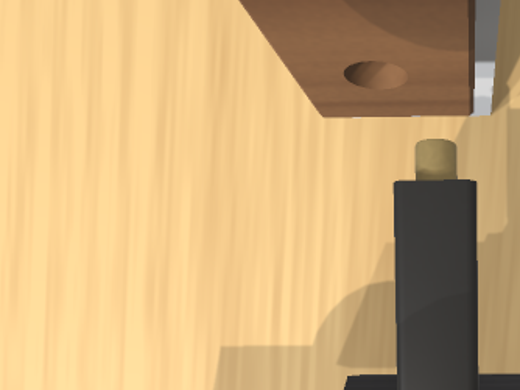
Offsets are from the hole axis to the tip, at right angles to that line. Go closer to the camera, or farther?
Closer.
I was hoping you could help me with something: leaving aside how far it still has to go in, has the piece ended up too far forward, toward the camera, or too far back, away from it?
back
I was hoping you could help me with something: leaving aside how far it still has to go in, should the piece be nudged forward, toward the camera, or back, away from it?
forward
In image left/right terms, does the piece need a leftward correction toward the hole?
Yes
